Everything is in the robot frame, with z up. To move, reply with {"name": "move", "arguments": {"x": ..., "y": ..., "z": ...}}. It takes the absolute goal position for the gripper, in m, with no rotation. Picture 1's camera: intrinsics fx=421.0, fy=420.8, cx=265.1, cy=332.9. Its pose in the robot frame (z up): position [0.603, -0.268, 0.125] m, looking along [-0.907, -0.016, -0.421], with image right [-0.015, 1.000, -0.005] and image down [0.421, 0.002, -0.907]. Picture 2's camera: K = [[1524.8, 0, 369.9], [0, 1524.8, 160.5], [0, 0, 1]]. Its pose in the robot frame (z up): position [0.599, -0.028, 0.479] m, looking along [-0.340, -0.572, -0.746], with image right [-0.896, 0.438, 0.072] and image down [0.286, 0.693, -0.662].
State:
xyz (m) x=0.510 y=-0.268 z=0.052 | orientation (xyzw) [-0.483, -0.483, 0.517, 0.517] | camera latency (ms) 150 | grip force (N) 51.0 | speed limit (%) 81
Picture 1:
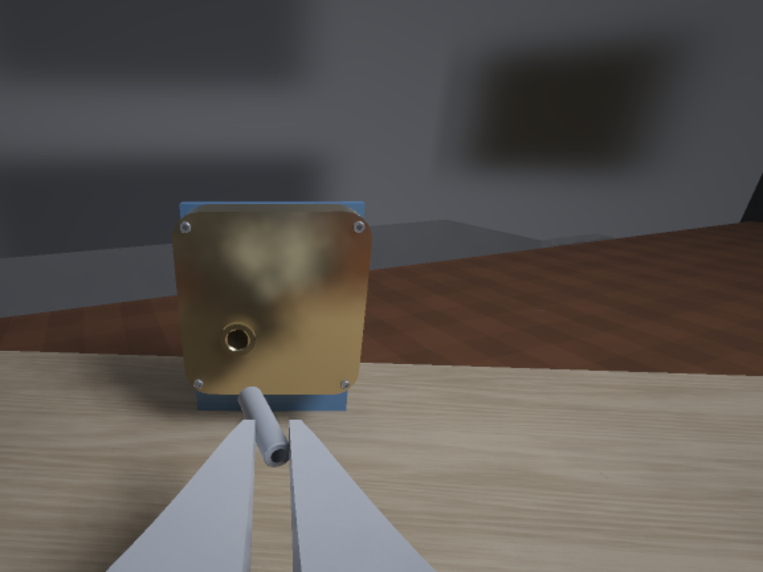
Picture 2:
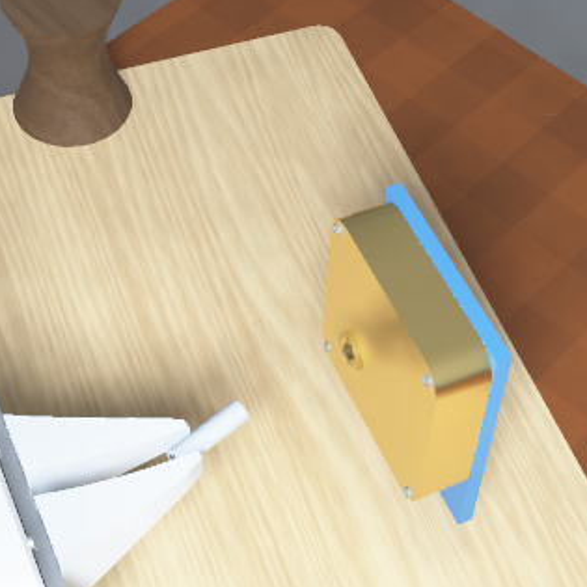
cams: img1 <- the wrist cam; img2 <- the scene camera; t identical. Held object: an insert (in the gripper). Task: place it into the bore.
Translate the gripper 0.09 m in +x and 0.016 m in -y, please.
{"name": "move", "arguments": {"x": 0.600, "y": -0.284, "z": 0.052}}

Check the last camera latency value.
150 ms
